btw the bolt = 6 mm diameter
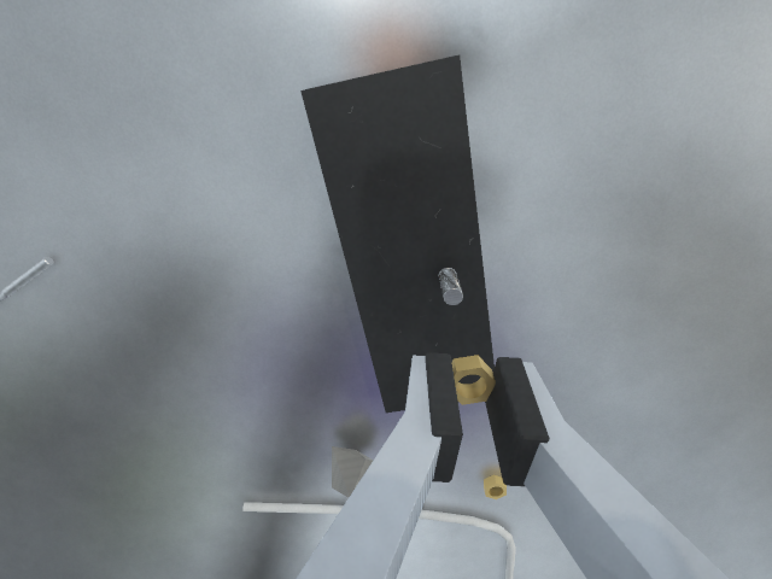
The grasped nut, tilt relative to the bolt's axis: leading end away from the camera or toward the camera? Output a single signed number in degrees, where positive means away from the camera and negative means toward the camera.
+1
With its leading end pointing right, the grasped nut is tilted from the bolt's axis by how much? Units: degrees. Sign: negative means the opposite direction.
-1
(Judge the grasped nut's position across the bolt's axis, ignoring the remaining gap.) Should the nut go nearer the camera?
Yes
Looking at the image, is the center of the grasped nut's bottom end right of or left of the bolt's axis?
left
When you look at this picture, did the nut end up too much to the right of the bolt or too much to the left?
left
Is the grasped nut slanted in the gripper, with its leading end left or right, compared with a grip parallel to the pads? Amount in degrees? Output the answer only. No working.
0°
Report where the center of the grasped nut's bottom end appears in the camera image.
(467, 372)
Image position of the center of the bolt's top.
(453, 297)
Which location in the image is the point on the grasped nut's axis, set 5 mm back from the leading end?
(471, 386)
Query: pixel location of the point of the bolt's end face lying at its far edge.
(455, 305)
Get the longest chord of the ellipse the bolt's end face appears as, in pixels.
20
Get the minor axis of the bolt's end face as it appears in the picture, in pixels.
17
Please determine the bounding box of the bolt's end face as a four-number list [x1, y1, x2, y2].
[443, 288, 463, 305]
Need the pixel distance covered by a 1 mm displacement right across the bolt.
3.4
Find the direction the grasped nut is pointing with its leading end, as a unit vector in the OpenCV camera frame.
[0.01, -0.44, 0.90]
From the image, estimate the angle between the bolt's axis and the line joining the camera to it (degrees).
29
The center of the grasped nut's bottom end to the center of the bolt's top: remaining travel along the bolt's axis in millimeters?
32 mm
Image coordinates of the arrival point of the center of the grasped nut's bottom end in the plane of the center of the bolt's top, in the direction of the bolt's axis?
(451, 306)
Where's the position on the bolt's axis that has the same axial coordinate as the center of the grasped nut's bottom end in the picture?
(471, 362)
